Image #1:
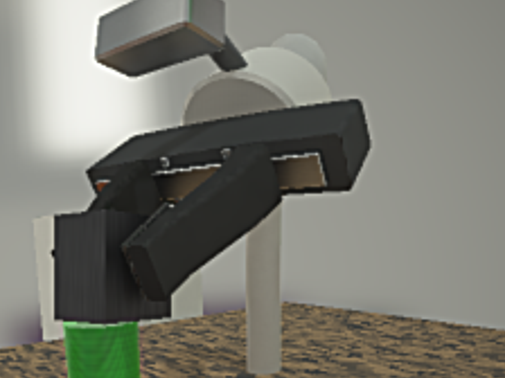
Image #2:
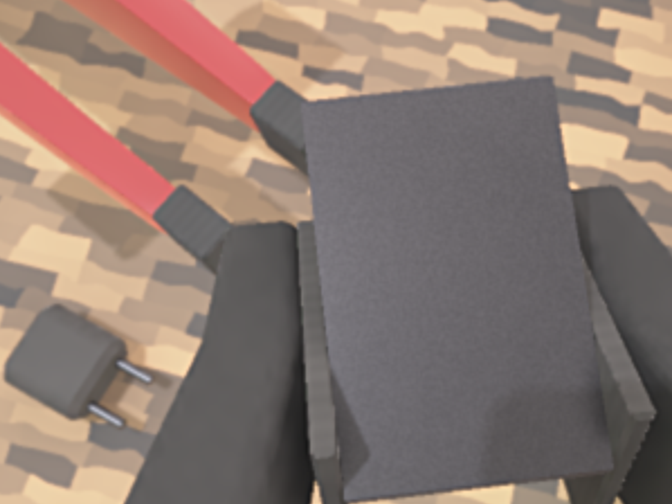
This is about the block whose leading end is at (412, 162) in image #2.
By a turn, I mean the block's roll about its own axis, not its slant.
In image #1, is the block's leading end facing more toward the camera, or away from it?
Toward
